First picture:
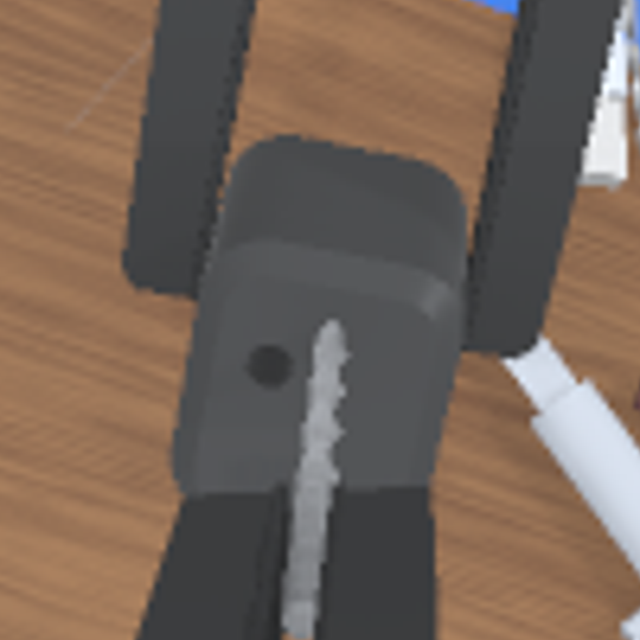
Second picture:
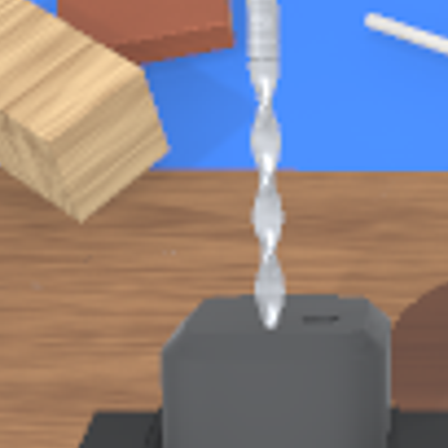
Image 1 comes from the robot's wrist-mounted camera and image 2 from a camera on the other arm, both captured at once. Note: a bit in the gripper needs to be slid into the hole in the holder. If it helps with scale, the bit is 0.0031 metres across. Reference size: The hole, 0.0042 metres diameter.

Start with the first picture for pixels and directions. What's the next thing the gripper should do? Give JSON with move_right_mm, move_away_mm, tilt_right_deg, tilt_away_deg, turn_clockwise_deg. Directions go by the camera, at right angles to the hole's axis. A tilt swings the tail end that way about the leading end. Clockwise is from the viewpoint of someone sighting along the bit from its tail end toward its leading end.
{"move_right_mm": -5.1, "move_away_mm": 4.0, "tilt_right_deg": 0, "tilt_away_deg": 2, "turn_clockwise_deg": 0}
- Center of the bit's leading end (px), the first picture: (333, 336)
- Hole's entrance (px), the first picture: (269, 367)
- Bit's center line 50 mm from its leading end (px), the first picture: (302, 622)
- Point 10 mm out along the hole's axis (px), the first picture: (260, 419)
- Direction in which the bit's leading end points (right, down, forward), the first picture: [-0.04, -0.37, 0.93]
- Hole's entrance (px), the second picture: (320, 319)
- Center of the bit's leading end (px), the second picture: (270, 324)
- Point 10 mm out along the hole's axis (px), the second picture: (319, 226)
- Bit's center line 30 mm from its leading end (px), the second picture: (263, 35)
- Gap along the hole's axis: 0.02 cm
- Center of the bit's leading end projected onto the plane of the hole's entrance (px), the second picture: (270, 326)
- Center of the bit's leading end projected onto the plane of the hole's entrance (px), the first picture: (333, 335)
